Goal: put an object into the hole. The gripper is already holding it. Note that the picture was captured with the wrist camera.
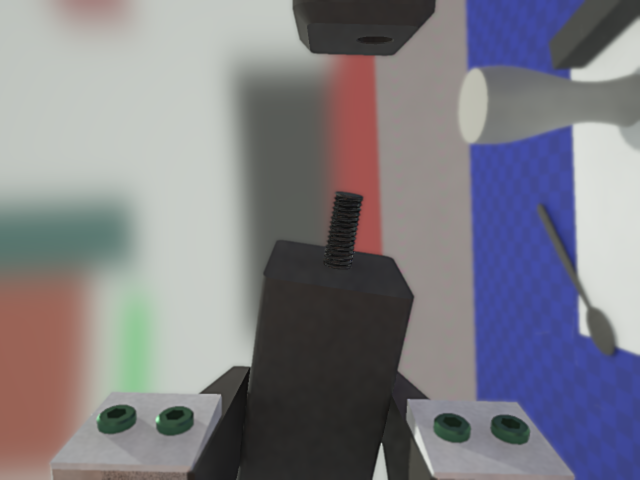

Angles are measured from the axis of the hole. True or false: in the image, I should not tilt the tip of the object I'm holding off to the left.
False
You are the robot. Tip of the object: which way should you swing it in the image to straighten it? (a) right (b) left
b
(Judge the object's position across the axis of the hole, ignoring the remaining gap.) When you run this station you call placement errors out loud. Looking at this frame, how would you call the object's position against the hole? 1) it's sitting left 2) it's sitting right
1
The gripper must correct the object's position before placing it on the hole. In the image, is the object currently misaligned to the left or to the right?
To the left
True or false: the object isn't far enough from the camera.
True
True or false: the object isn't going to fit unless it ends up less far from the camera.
False
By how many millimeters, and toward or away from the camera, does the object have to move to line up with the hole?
4 mm away from the camera.
